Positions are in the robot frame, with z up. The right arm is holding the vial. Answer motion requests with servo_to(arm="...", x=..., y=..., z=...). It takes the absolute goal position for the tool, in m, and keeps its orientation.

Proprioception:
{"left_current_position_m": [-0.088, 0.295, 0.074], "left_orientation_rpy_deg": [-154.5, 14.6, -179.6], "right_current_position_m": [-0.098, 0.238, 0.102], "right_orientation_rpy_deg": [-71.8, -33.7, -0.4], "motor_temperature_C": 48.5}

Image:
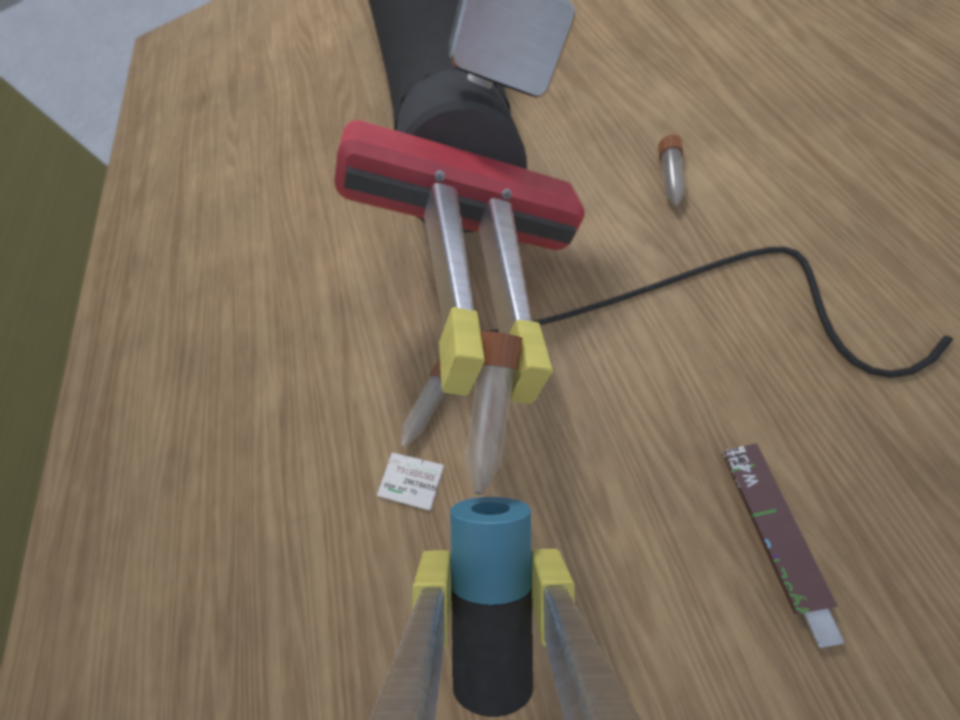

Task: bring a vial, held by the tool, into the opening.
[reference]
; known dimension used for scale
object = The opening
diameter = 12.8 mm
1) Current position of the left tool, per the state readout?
[-0.088, 0.295, 0.074]
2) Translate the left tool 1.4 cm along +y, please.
servo_to(arm="left", x=-0.088, y=0.309, z=0.074)
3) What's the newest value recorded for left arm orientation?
[-154.5, 14.6, -179.6]
